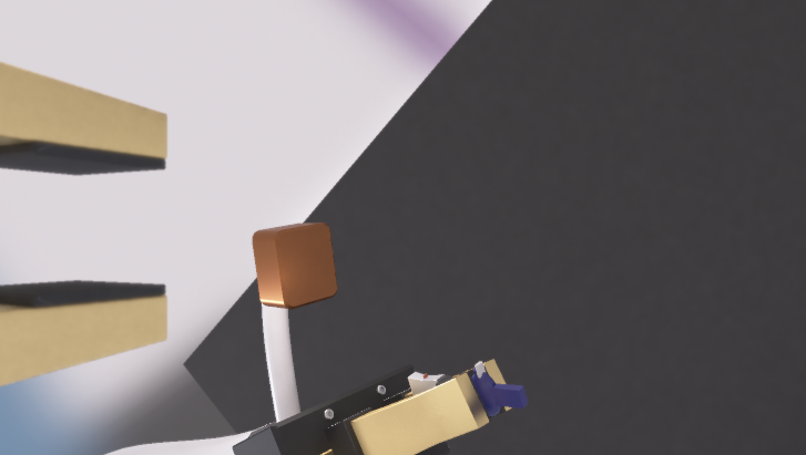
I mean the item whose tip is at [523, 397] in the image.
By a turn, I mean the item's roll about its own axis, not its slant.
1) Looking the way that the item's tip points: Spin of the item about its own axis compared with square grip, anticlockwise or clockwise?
Clockwise
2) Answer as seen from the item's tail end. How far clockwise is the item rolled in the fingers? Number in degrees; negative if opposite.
9
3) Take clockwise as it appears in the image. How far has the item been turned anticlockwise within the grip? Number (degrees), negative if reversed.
9
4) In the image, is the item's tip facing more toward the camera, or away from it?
Toward
